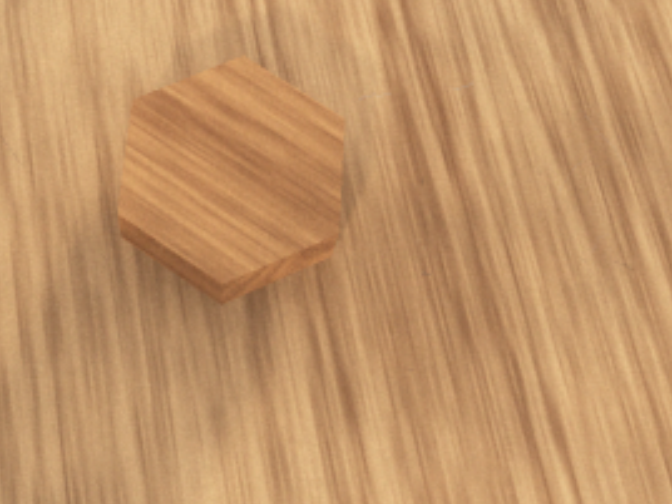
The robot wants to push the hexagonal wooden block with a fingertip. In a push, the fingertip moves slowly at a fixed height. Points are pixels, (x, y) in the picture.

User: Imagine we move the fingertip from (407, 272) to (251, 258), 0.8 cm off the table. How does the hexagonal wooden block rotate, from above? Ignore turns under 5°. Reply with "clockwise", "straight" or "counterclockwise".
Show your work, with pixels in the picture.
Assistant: In the picture, it goes mostly left.
The center of mass is at (232, 178).
The push's line passes below the center of mass.
Pushing left, below the center of mass, turns it clockwise.
Answer: clockwise
